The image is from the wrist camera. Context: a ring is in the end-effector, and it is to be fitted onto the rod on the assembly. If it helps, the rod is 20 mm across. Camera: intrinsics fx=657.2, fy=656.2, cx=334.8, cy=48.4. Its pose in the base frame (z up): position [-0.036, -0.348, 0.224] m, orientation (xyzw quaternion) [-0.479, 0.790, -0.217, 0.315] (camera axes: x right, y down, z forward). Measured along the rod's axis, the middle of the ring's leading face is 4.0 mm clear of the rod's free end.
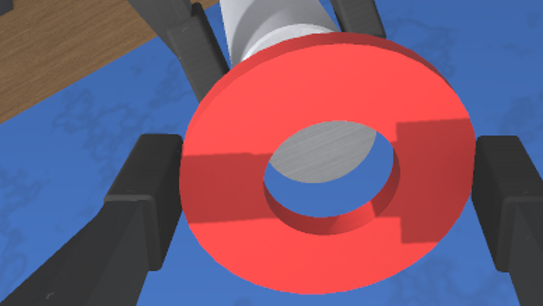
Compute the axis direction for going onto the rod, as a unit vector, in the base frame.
[0.93, 0.00, -0.37]
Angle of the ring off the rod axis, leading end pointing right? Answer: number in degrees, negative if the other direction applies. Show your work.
Leading end at x=328, y=163
10 mm back along its center line: x=338, y=201
If it were straight, that would be at x=342, y=196
The difference has a component of 5.6 px left
At about 6.62 px/mm, that's 5.6 / 6.62 = 0.8 mm
Its back end leans asin(0.8 / 10) = 5° that way, so its leading end points right
Answer: 5
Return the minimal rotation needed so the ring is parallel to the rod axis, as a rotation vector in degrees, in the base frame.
[2, 3, 5]
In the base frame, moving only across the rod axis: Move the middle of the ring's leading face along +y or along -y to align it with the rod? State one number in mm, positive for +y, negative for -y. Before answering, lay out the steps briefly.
Move right ≈ 0.7 mm, along [-0.03, -1.00, -0.07]
Move to the far side ≈ -4.0 mm, along [-0.37, 0.08, -0.93]
y: 0.7 × -1.0 + -4.0 × 0.08 = -1.0 mm
Answer: -1.0
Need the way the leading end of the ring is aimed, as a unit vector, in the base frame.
[0.94, -0.09, -0.32]
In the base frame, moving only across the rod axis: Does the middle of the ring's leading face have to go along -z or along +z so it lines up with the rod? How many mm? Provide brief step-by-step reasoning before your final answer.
Move right ≈ 0.7 mm, along [-0.03, -1.00, -0.07]
Move to the far side ≈ -4.0 mm, along [-0.37, 0.08, -0.93]
z: 0.7 × -0.07 + -4.0 × -0.93 = 3.7 mm
Answer: +z, 3.7 mm
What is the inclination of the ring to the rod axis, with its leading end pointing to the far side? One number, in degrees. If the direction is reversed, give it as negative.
-3
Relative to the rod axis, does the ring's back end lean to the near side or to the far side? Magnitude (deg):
Far side, 3°
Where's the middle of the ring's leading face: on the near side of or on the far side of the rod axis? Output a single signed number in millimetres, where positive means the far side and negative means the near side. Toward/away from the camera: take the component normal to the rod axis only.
4.0
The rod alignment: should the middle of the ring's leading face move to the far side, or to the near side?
Near side
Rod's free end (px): x=319, y=131
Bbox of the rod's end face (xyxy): [260, 76, 376, 183]
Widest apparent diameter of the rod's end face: 119 px
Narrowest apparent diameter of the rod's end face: 103 px
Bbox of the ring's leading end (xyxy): [181, 31, 467, 274]
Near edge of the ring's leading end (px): x=277, y=42
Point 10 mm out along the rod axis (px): x=332, y=160
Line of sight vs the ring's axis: 36°
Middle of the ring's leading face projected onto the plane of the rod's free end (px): x=323, y=152
